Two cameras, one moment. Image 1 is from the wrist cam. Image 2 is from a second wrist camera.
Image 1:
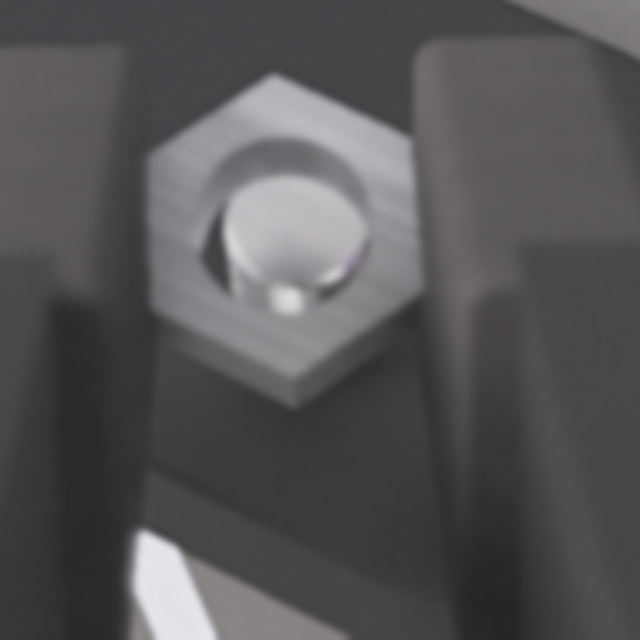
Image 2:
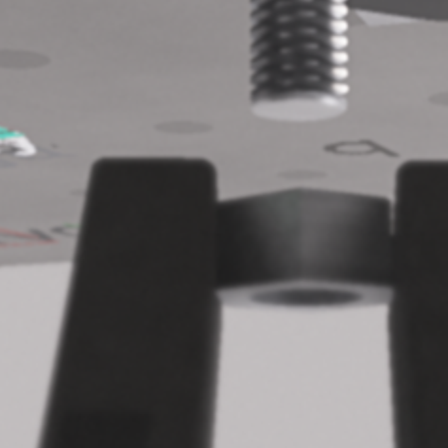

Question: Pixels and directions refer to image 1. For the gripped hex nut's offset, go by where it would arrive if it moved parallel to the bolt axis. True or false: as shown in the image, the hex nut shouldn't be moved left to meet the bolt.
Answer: True
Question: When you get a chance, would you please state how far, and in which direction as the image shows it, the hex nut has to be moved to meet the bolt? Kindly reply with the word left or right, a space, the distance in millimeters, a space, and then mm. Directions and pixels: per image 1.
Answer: right 1 mm
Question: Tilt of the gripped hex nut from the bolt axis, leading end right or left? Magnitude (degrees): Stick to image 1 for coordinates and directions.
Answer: Right, 0.5°
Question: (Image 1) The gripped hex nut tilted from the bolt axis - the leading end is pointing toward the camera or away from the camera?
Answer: Away
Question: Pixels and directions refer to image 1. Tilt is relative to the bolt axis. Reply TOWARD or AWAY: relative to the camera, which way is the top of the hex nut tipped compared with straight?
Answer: TOWARD
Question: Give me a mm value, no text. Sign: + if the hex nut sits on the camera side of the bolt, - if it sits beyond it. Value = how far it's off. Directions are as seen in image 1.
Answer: 5
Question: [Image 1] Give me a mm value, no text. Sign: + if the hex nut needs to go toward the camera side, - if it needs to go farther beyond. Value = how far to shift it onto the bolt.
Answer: -5
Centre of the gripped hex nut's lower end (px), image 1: [286, 260]
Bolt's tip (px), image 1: [297, 218]
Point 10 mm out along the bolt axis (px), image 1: [293, 150]
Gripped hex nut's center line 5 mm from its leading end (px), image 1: [283, 233]
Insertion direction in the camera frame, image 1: [0.02, 0.50, 0.86]
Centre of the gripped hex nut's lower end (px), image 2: [305, 209]
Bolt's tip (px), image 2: [298, 110]
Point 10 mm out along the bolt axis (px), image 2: [298, 234]
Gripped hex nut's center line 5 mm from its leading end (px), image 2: [305, 274]
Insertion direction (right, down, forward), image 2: [0.00, -0.99, 0.11]
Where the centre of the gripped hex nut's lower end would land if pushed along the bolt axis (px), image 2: [304, 94]
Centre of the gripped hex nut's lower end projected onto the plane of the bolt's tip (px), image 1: [289, 315]
